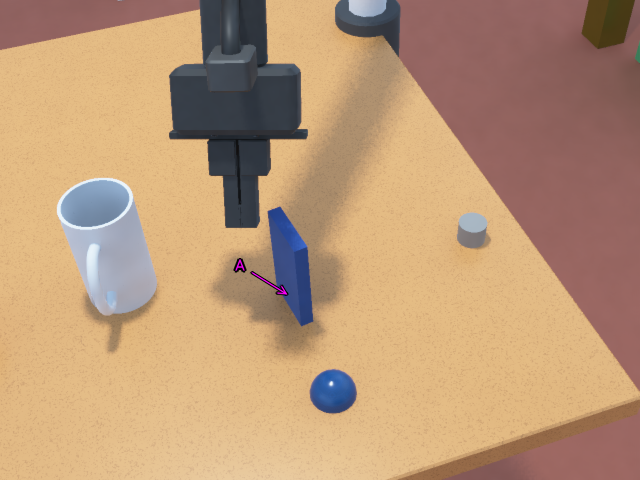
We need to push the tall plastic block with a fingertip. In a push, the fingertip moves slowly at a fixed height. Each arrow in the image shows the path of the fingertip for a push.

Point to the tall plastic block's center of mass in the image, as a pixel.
(290, 267)
